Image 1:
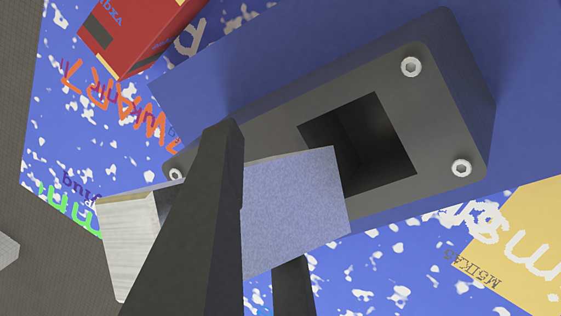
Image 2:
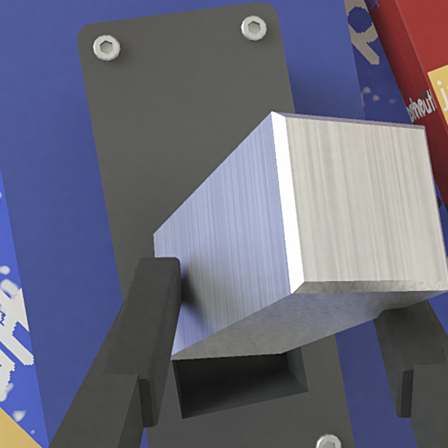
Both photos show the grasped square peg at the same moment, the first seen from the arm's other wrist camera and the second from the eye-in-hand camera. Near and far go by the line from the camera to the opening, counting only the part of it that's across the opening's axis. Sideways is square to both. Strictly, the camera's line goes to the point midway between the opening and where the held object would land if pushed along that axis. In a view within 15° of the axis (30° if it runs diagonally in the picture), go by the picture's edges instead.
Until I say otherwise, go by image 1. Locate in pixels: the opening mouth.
(355, 149)
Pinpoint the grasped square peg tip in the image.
(312, 191)
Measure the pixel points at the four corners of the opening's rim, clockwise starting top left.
(296, 126), (374, 90), (417, 173), (338, 200)
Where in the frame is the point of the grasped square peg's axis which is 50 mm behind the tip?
(154, 244)
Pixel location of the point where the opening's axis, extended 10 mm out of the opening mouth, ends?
(345, 164)
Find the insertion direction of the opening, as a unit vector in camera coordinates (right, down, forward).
[0.39, -0.42, 0.82]
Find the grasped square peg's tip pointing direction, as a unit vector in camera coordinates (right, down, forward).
[0.69, -0.17, 0.71]
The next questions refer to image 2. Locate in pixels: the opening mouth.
(235, 341)
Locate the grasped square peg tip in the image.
(216, 295)
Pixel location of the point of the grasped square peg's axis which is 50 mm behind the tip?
(346, 213)
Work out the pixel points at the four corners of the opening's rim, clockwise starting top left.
(159, 290), (286, 266), (308, 391), (182, 419)
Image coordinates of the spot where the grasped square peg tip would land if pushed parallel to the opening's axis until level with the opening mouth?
(212, 291)
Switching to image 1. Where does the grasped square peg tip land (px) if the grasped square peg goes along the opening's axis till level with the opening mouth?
(327, 169)
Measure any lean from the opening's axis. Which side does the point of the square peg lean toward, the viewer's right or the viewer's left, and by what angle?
The viewer's right, 23.1°
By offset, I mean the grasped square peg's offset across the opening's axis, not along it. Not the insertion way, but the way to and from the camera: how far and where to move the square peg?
10.7 mm closer to the camera
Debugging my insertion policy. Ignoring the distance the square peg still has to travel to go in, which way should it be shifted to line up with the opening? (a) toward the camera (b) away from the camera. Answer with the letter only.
a
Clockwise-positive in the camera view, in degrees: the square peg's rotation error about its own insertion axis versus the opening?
8.4°
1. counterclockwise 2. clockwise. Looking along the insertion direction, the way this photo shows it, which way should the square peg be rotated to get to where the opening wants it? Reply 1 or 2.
1
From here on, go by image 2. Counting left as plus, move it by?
-4.5 mm
